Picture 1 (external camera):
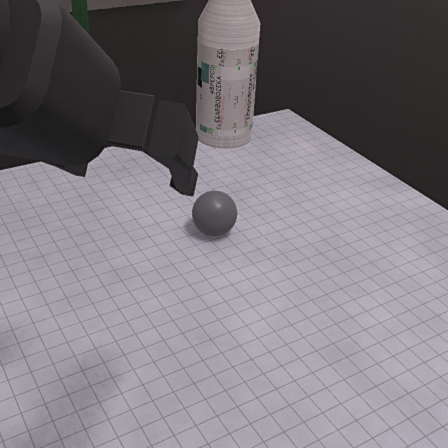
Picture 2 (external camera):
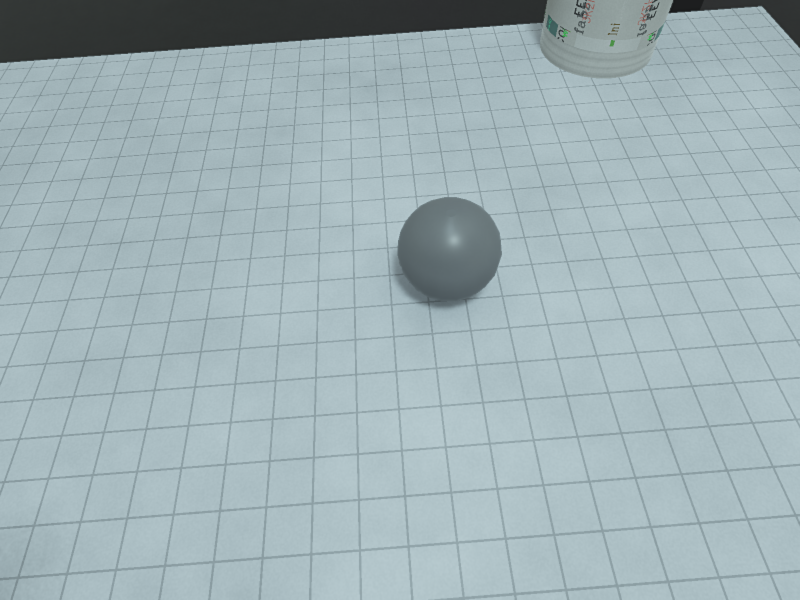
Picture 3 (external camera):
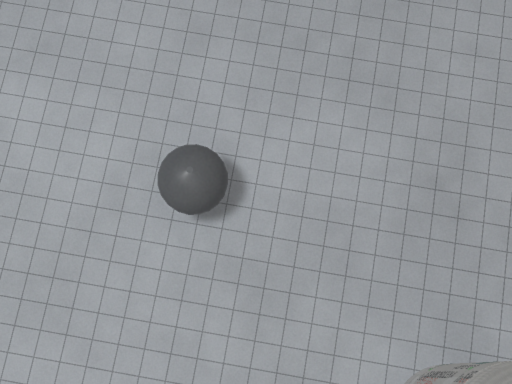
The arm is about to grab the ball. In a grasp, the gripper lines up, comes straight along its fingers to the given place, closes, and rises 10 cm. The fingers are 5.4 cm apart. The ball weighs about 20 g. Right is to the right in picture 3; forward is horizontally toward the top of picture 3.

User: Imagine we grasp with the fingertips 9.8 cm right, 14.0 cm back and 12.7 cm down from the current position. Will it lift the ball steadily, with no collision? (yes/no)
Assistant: yes
